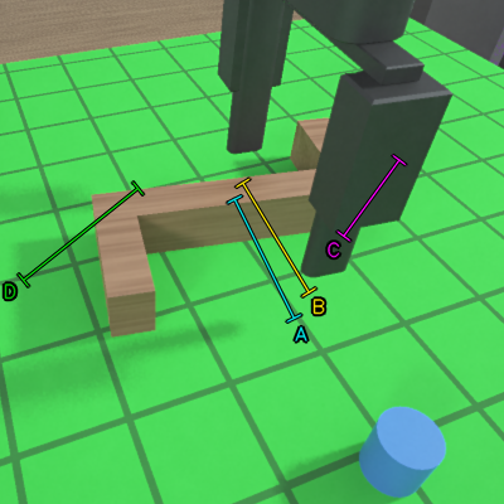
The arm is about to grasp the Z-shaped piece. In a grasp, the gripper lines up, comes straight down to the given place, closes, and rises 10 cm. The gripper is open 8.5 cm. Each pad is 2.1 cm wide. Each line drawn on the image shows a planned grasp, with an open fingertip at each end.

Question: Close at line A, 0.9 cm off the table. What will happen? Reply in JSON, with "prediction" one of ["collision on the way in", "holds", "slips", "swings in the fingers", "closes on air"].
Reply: {"prediction": "holds"}
